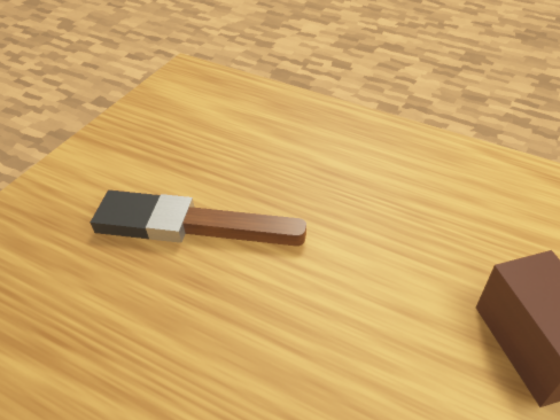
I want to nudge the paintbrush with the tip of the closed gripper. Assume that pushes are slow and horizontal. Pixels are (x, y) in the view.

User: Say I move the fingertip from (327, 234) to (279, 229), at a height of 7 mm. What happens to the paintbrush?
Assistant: It slides along with almost no turn.
